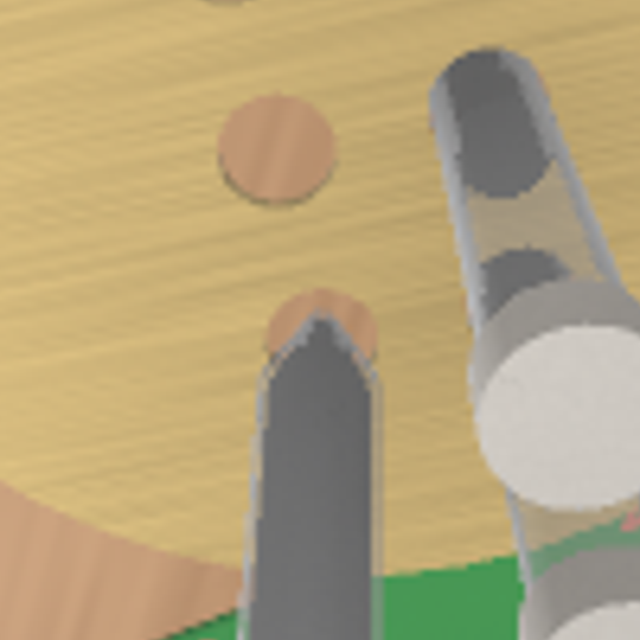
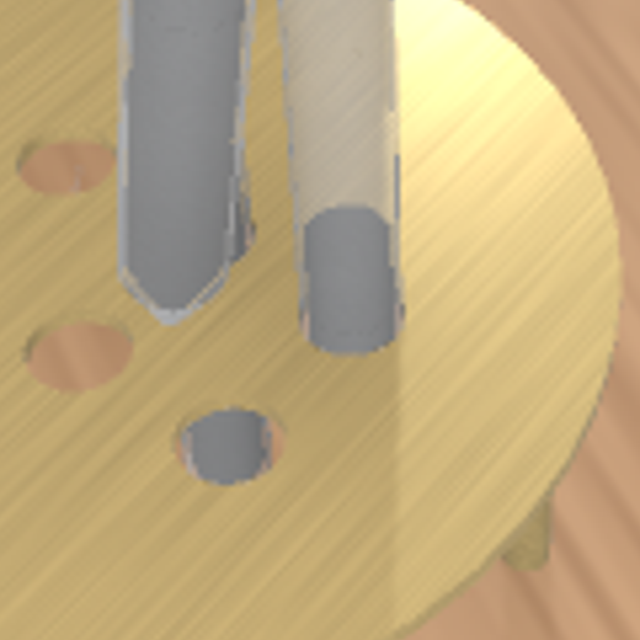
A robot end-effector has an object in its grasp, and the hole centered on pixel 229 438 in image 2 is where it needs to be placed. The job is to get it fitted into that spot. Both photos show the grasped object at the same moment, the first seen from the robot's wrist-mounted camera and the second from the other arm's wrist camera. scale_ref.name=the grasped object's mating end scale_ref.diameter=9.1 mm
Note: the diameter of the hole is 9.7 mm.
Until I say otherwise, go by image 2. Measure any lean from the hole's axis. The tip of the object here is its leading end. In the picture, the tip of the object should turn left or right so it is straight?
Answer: right
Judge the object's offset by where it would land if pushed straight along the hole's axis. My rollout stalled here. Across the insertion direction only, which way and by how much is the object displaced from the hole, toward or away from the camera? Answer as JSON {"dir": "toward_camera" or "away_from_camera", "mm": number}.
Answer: {"dir": "away_from_camera", "mm": 5.6}
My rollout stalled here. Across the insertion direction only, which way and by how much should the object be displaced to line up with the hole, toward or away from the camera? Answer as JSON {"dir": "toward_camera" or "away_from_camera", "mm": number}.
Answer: {"dir": "toward_camera", "mm": 5.6}
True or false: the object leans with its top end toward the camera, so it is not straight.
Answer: True
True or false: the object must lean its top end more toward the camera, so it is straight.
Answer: False
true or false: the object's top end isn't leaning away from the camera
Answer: true
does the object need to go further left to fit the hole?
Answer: no
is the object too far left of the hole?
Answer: yes
